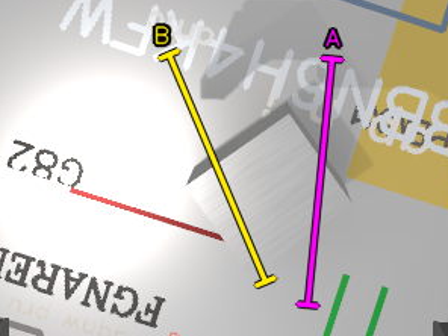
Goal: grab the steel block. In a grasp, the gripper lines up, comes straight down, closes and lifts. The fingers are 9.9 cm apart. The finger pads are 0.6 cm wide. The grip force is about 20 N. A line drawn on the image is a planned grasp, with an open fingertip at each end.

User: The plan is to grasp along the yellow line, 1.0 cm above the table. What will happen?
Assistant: It's held firmly, and lifts cleanly.
